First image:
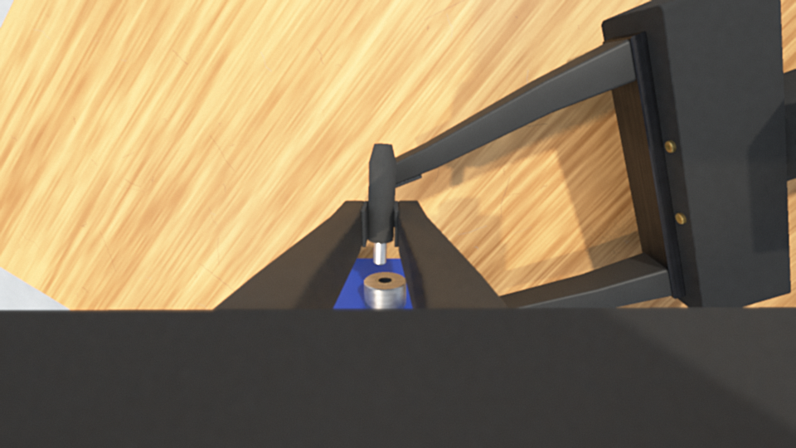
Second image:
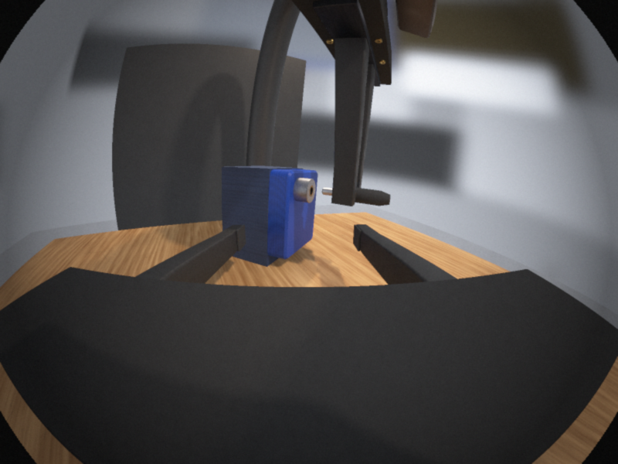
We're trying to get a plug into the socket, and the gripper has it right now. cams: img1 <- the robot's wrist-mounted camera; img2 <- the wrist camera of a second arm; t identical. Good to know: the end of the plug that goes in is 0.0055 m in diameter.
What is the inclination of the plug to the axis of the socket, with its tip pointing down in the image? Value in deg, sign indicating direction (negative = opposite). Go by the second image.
1

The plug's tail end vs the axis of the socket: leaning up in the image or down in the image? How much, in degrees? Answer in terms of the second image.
up, 1 degree

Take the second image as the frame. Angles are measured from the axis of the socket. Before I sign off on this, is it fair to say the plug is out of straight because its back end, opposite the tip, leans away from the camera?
No

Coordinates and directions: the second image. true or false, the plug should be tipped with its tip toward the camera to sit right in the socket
true

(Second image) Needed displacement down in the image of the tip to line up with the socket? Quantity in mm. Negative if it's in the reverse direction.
1.0

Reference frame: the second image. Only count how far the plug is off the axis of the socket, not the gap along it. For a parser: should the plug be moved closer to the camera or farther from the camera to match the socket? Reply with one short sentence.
It should be moved closer to the camera.

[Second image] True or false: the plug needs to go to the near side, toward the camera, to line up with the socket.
True
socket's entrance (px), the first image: (385, 280)
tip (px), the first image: (379, 263)
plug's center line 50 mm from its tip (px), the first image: (383, 144)
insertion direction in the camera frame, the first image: [0.00, 0.96, 0.28]
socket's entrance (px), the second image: (311, 190)
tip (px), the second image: (322, 191)
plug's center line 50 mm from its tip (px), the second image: (389, 199)
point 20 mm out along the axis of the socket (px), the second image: (337, 194)
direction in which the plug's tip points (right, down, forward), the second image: [-0.91, -0.17, 0.37]
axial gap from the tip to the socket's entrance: 8.3 mm
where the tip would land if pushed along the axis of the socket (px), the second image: (312, 189)
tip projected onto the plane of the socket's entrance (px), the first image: (380, 281)
